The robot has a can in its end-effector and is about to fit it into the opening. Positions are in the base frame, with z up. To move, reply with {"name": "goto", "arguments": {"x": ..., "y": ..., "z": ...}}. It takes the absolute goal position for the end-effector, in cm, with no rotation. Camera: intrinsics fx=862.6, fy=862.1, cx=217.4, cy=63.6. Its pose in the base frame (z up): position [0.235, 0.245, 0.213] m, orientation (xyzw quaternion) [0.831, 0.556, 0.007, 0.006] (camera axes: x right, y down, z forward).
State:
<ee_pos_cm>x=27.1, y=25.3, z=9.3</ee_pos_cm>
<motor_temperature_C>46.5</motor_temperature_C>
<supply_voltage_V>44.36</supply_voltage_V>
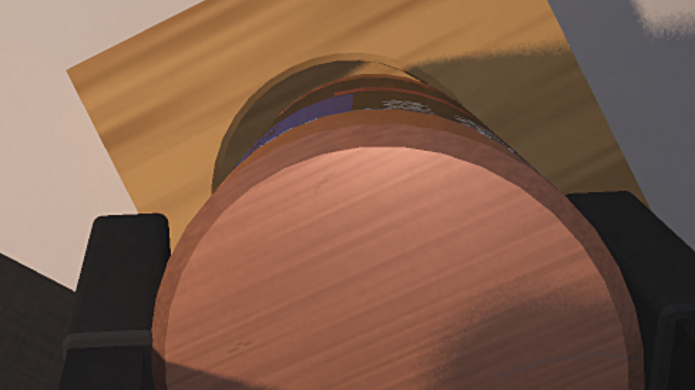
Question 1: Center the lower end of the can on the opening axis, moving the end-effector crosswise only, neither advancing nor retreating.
{"name": "goto", "arguments": {"x": 27.2, "y": 25.1, "z": 9.3}}
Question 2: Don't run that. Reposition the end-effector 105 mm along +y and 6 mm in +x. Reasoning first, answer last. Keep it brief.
Now at x=27.1, y=25.3, z=9.3
Move by x=0.6, y=10.5, z=0.0
x: 27.1 + 0.6 = 27.7
y: 25.3 + 10.5 = 35.8
z: 9.3 + 0.0 = 9.3
Answer: {"name": "goto", "arguments": {"x": 27.7, "y": 35.8, "z": 9.3}}
